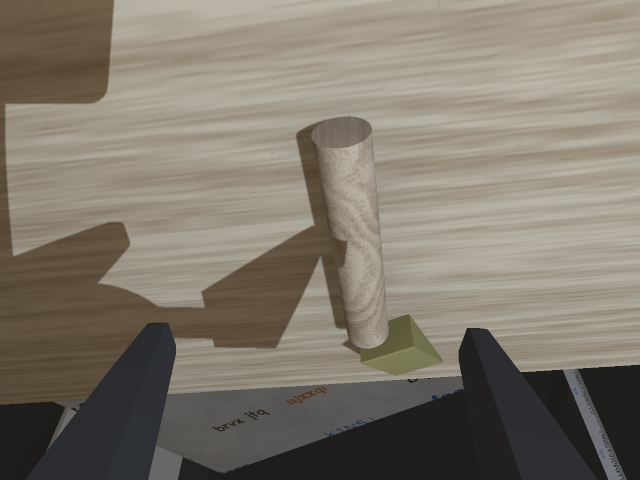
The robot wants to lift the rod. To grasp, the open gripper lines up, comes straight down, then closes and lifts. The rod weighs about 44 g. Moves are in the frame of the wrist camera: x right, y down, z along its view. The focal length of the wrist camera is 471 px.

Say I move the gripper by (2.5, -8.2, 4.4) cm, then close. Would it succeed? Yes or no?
No

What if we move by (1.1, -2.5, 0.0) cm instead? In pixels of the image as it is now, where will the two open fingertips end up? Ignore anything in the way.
(209, 253) and (499, 258)

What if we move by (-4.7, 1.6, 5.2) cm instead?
(99, 349) and (313, 352)

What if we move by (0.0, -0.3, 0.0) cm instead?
(172, 325) and (462, 330)

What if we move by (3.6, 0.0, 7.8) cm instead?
(301, 301) and (489, 304)

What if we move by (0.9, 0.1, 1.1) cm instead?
(211, 331) and (481, 336)

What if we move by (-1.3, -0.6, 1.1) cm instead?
(142, 309) and (411, 314)

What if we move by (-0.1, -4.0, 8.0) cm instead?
(222, 216) and (408, 220)

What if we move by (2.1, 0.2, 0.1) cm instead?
(242, 339) and (530, 344)
